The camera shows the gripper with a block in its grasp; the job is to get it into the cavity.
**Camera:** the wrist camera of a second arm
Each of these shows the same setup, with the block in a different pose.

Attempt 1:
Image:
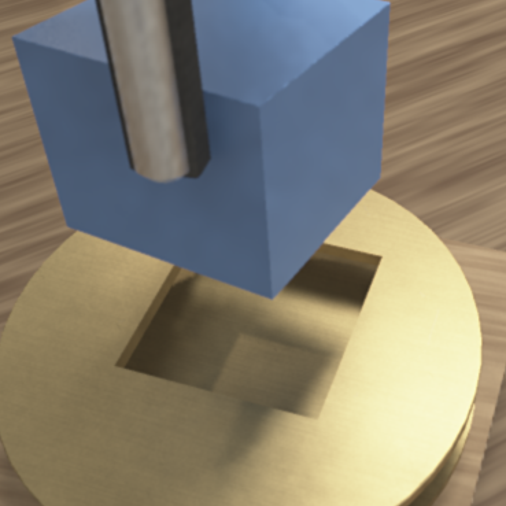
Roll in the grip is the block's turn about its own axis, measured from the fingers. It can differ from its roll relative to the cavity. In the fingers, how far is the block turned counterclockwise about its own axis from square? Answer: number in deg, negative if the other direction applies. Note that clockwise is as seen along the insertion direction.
-16
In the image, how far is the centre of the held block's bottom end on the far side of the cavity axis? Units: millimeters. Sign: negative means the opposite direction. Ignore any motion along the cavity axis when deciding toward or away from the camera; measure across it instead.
6.6
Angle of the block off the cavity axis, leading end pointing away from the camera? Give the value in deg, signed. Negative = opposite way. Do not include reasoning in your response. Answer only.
-10
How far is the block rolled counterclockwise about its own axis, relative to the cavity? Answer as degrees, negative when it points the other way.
-8
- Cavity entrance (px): x=255, y=308
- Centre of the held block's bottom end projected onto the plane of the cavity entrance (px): x=252, y=290

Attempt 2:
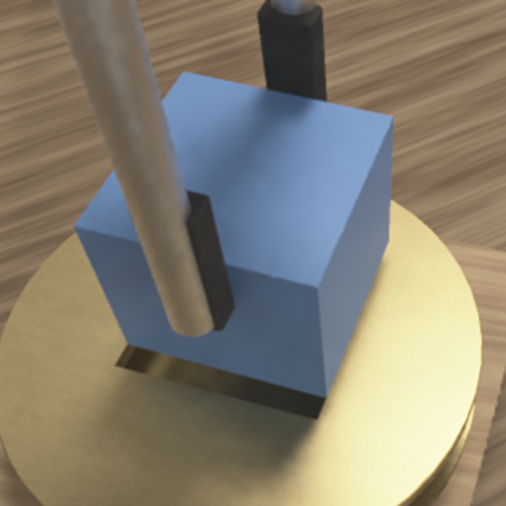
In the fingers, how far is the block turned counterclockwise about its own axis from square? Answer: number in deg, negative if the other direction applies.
0
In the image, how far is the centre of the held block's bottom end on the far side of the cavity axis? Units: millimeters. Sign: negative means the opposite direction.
0.9
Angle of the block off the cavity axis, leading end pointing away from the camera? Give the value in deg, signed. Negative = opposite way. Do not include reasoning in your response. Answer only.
1
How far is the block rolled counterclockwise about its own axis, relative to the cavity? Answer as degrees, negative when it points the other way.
0
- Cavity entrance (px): x=255, y=308
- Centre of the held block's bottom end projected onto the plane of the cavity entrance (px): x=267, y=303

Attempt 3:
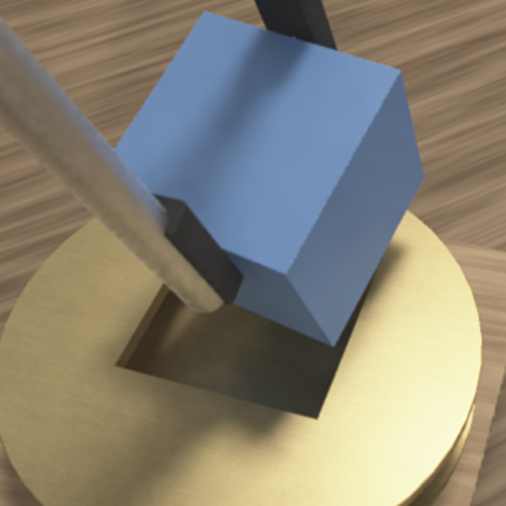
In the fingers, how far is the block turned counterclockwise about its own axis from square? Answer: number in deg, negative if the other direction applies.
-8
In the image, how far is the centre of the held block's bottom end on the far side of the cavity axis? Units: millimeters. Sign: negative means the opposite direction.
17.4
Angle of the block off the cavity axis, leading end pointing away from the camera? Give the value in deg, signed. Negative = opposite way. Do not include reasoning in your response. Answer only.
12
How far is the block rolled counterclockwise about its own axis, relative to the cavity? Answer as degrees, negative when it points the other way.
-12
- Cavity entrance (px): x=255, y=308
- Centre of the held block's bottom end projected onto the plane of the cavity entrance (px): x=298, y=253

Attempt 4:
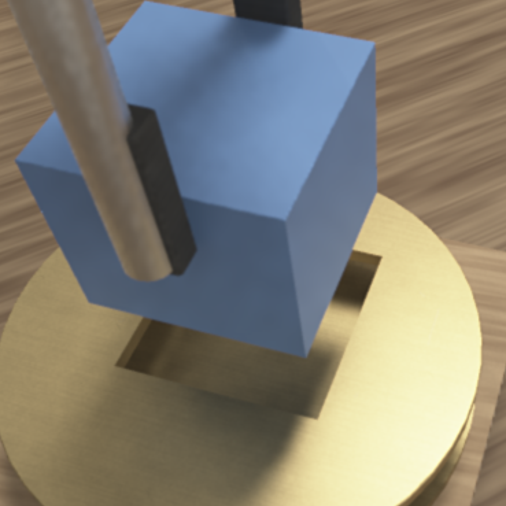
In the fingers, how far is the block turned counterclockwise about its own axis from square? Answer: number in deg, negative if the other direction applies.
0
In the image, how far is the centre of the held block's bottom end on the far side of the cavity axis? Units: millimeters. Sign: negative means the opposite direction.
0.0
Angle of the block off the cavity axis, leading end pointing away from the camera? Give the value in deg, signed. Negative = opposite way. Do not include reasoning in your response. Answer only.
0
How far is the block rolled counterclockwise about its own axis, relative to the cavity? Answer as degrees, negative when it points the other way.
0
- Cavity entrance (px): x=255, y=308
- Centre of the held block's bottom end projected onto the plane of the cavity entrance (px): x=255, y=308
